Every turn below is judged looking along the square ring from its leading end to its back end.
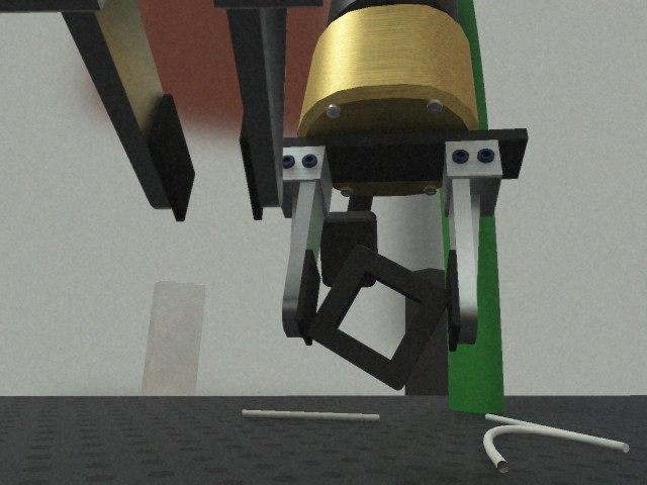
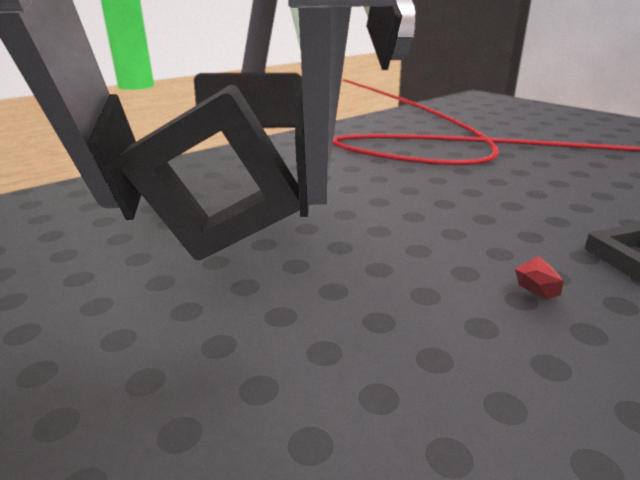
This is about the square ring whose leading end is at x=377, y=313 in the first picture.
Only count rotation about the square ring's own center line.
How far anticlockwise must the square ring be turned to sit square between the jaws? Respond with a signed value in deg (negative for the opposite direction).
28
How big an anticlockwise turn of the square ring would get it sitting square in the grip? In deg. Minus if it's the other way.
28
